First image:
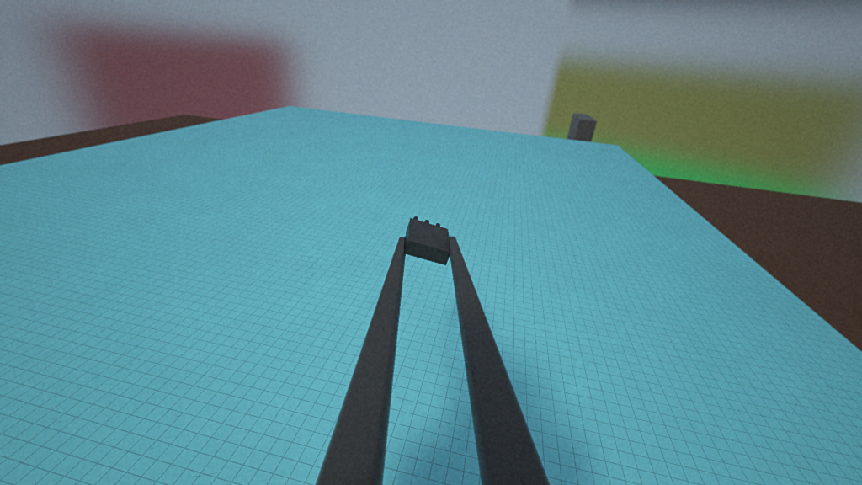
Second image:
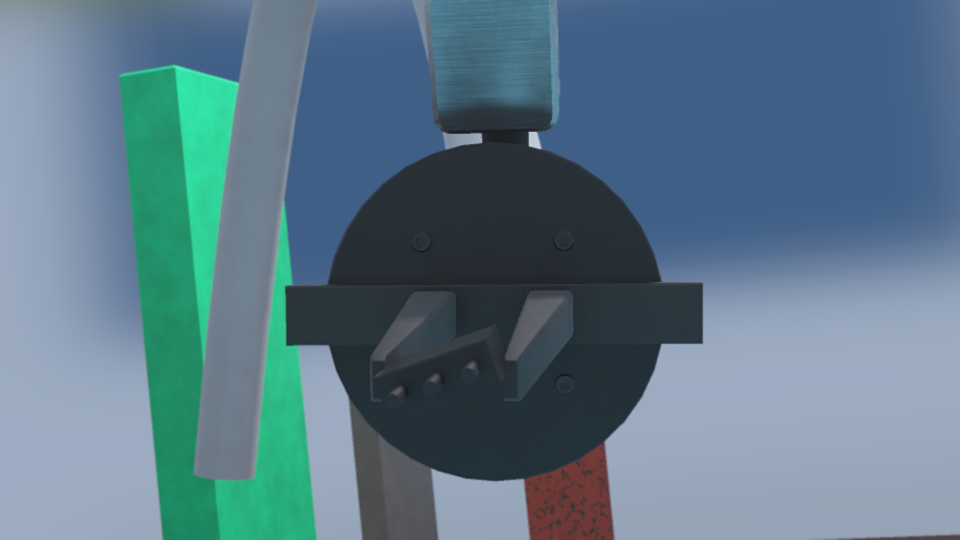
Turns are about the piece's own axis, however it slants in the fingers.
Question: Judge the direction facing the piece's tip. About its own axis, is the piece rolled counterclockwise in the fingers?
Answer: Yes
